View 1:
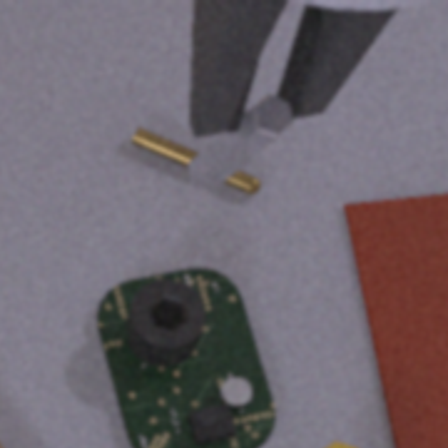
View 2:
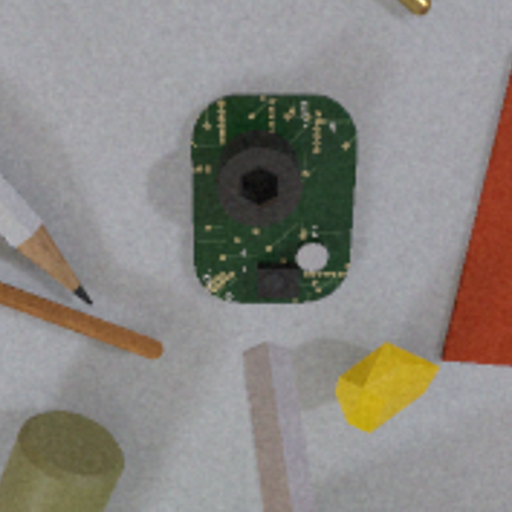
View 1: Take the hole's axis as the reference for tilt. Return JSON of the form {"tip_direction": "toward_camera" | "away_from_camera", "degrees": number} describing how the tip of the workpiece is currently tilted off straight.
{"tip_direction": "away_from_camera", "degrees": 13}
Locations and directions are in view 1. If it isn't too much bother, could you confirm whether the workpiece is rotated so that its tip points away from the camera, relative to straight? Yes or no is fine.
Yes
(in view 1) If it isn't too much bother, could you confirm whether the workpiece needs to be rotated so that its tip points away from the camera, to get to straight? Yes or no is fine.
No
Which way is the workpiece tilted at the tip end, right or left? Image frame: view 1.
Left
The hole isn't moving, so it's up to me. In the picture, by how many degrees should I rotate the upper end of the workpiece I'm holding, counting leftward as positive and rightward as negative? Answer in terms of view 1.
13°
